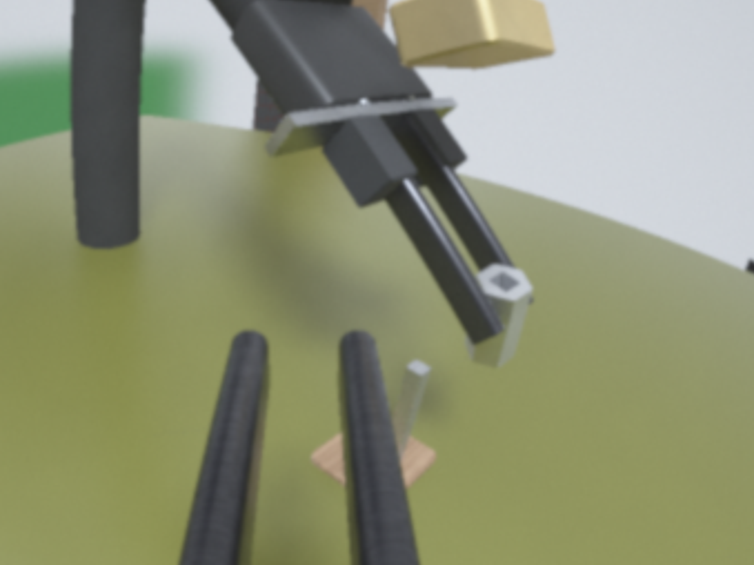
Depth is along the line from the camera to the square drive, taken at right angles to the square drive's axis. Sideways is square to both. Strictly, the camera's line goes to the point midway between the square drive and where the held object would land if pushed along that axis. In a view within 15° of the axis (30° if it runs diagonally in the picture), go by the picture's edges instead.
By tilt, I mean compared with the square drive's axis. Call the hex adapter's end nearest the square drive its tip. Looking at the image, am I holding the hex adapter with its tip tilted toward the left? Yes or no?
No

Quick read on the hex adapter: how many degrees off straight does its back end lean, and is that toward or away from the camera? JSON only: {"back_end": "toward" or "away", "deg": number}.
{"back_end": "toward", "deg": 16}

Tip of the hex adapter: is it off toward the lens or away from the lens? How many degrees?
Away from the lens, 16°

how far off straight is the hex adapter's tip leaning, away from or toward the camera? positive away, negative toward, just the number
+16°

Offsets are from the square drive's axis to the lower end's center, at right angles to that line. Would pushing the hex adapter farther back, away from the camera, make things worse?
No

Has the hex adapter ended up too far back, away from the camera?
No

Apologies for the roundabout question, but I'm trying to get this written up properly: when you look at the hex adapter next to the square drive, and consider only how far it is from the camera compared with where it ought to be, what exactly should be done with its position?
Move it farther from the camera

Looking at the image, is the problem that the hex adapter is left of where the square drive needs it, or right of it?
It's right of it.

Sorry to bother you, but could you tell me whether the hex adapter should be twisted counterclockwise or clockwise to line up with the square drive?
Counterclockwise

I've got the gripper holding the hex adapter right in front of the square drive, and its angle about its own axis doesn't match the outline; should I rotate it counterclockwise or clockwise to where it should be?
Rotate it 14° counterclockwise.
